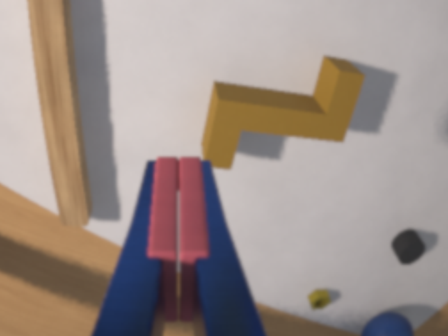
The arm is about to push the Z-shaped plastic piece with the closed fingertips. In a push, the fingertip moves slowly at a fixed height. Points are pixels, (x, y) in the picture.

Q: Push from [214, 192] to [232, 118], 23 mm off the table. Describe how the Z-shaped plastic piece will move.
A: It slides, and turns clockwise by about 30° (seen from above).

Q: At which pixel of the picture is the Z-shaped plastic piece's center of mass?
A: [279, 111]

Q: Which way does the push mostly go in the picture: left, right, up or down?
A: up
